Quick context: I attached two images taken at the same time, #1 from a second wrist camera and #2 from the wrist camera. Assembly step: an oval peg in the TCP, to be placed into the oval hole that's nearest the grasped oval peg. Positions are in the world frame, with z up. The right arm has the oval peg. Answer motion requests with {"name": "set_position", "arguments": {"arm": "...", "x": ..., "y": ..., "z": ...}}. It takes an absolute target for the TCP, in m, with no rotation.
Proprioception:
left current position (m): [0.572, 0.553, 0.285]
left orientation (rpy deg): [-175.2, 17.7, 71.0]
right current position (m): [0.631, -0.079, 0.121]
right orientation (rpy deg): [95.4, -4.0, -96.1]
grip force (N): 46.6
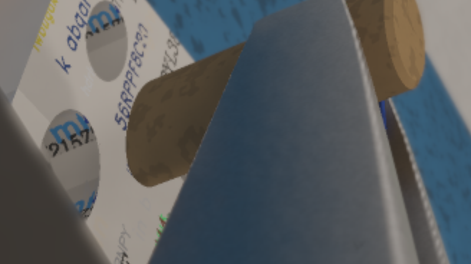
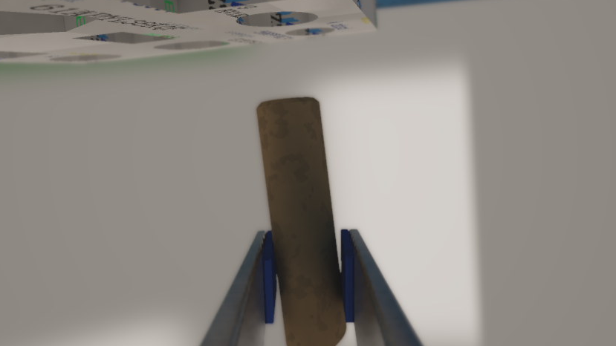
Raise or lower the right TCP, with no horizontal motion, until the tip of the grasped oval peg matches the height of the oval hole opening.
{"name": "set_position", "arguments": {"arm": "right", "x": 0.631, "y": -0.079, "z": 0.102}}
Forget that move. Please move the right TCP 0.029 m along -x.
{"name": "set_position", "arguments": {"arm": "right", "x": 0.602, "y": -0.079, "z": 0.121}}
